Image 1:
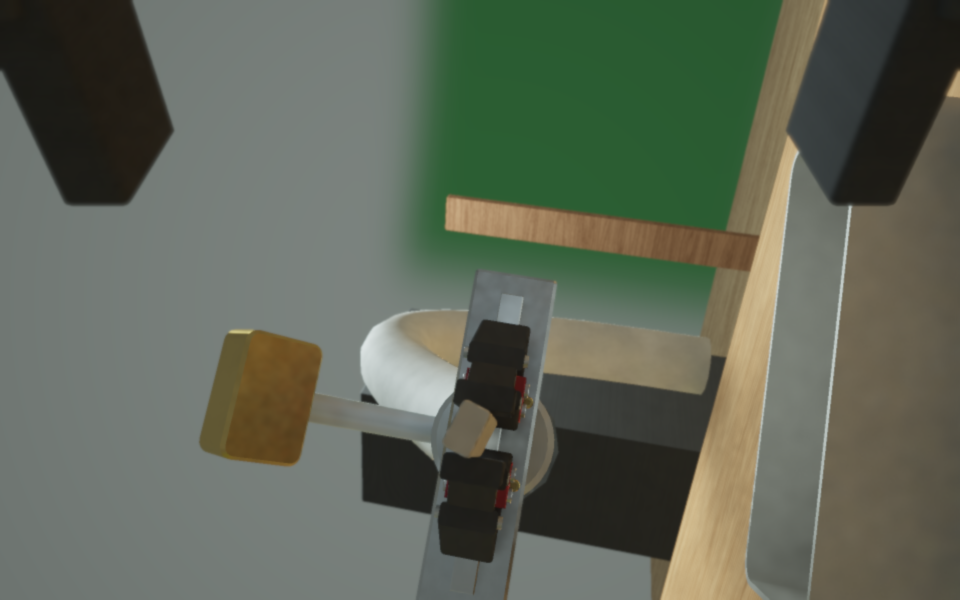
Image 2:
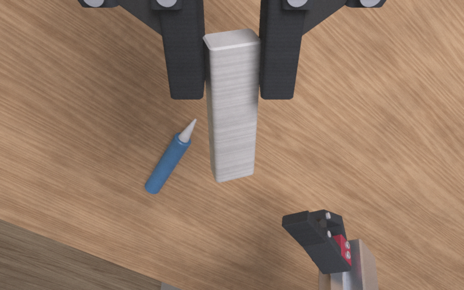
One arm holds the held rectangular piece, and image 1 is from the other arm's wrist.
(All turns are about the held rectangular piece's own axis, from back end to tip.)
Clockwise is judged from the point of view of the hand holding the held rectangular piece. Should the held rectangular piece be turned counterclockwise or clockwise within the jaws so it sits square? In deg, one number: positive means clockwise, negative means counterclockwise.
18
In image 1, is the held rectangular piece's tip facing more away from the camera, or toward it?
Toward
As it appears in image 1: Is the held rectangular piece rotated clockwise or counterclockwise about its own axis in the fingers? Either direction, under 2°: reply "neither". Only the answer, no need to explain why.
Clockwise
